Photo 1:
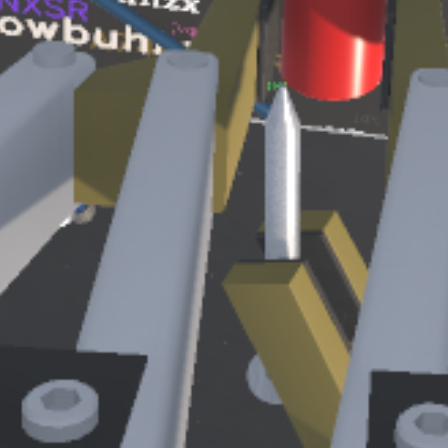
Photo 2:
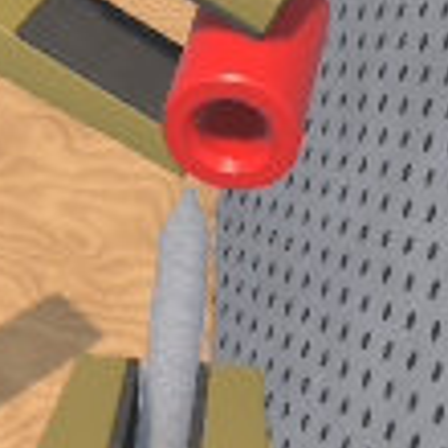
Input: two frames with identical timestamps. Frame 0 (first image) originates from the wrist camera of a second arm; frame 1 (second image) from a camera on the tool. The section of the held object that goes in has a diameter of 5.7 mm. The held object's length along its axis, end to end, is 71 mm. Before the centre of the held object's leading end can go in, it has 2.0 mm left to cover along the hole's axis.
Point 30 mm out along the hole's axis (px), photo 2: (179, 314)
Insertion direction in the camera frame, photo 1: [0.08, -0.87, -0.49]

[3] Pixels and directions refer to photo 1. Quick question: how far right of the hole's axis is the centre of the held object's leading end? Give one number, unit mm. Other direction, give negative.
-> -7

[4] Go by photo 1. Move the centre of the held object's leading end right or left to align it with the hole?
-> Right

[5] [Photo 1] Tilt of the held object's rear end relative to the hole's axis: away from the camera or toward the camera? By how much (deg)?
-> Away, 7 degrees

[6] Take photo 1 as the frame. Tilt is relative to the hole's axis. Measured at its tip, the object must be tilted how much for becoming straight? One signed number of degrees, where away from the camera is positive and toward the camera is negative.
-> +7°
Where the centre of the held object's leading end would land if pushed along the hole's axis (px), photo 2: (192, 175)
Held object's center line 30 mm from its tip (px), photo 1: (282, 221)
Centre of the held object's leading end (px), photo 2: (189, 186)
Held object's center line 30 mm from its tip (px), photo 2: (170, 378)
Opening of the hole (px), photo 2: (230, 135)
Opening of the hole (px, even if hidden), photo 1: (331, 72)
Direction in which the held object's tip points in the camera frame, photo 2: [0.02, -0.71, 0.71]

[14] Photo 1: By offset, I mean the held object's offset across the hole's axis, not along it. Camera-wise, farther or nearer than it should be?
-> Nearer

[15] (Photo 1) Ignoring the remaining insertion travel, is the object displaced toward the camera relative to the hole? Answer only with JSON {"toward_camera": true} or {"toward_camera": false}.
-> {"toward_camera": true}
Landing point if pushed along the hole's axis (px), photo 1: (282, 74)
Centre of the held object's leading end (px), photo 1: (282, 85)
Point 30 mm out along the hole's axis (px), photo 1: (322, 224)
